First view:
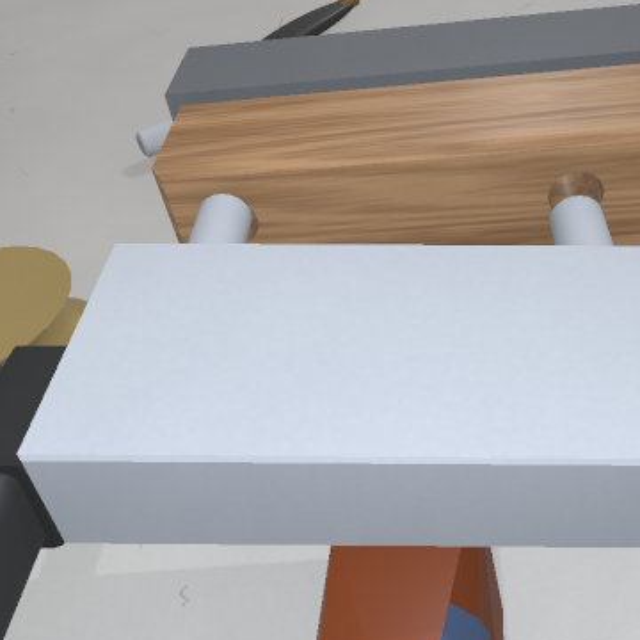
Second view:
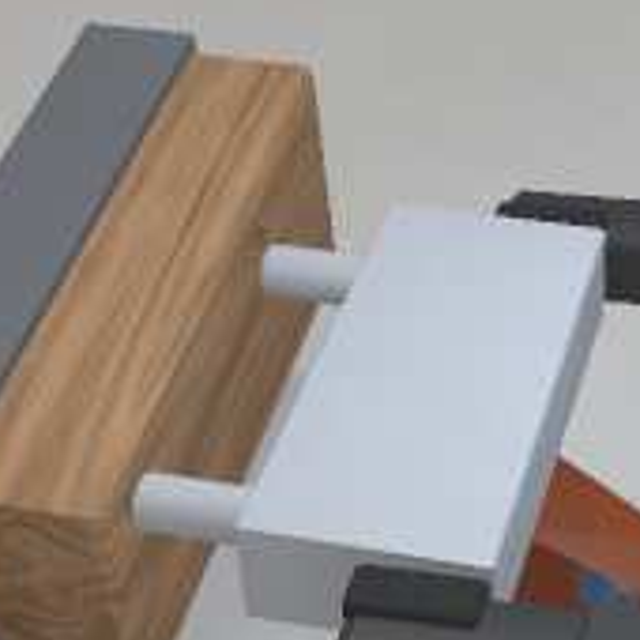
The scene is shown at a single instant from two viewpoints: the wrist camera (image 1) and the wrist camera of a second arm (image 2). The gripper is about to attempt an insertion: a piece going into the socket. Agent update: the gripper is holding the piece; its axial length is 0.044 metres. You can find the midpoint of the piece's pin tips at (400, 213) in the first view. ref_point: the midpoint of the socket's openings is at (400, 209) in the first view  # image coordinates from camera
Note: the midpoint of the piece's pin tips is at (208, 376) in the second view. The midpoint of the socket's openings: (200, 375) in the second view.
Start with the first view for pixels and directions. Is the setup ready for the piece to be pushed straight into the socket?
No. Twist the piece 6° anticlockwise, as seen from its tail end. Then guide it straight in.
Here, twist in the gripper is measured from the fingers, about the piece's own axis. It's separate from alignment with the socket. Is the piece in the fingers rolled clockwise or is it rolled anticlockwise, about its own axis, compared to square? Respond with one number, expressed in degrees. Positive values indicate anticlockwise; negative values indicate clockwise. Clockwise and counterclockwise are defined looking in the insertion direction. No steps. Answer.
0
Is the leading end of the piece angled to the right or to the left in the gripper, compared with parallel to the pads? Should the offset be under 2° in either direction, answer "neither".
neither
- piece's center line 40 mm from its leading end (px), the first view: (397, 468)
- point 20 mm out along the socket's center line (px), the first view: (399, 312)
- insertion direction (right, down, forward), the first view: [0.01, -0.65, 0.76]
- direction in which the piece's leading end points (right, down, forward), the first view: [0.01, -0.65, 0.76]
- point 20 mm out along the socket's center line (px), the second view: (354, 397)
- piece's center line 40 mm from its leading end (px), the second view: (521, 422)
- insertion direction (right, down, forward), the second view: [-0.97, -0.14, 0.21]
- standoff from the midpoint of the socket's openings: 1.0 mm
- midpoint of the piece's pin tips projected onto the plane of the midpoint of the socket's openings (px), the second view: (200, 375)
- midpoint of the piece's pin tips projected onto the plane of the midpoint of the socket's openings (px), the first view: (400, 209)
